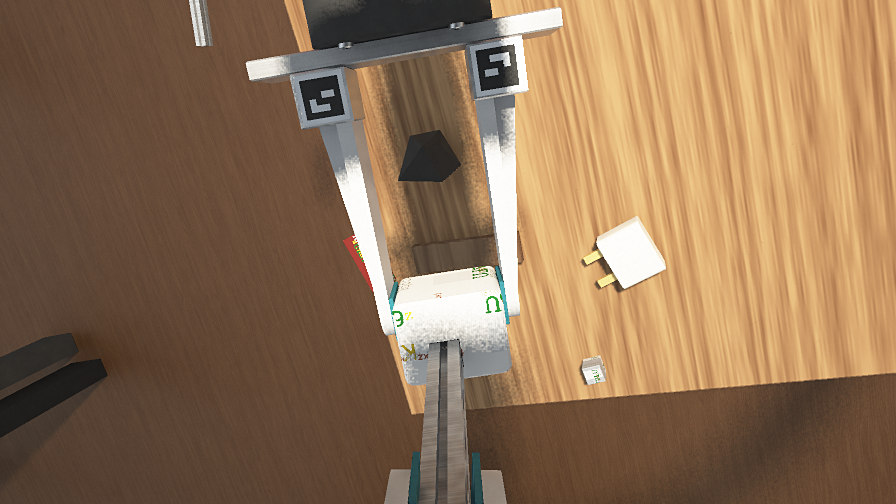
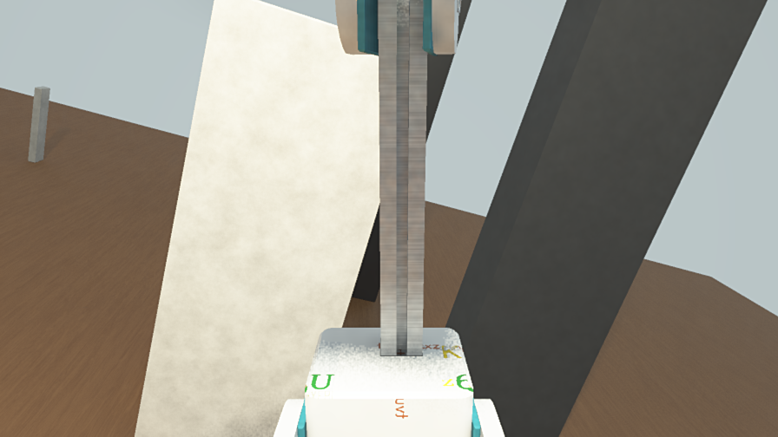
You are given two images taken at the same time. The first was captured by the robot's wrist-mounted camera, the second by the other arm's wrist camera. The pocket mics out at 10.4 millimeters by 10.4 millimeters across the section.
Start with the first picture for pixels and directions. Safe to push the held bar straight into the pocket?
Yes. It's lined up and straight, so slide it straight in.

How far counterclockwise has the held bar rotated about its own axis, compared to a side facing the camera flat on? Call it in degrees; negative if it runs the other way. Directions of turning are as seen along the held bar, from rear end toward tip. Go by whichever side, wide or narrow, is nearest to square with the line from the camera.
10

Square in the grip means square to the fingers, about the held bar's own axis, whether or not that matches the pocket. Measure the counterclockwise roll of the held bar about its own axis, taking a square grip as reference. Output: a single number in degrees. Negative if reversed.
10
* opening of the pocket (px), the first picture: (446, 355)
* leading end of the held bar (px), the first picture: (446, 355)
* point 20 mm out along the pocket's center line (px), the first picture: (446, 384)
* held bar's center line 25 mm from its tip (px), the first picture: (446, 392)
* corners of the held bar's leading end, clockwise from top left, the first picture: (429, 344), (458, 339), (463, 366), (434, 370)
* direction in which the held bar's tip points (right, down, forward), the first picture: [0.00, -0.27, 0.96]
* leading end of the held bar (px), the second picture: (401, 344)
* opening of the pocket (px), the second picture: (400, 345)
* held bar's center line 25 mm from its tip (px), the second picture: (401, 251)
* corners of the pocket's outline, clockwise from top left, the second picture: (380, 335), (420, 335), (423, 356), (379, 356)
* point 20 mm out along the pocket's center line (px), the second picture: (401, 271)
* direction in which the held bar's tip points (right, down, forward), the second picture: [0.00, 0.96, 0.27]
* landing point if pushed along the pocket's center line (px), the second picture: (401, 345)
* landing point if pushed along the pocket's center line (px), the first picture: (446, 355)
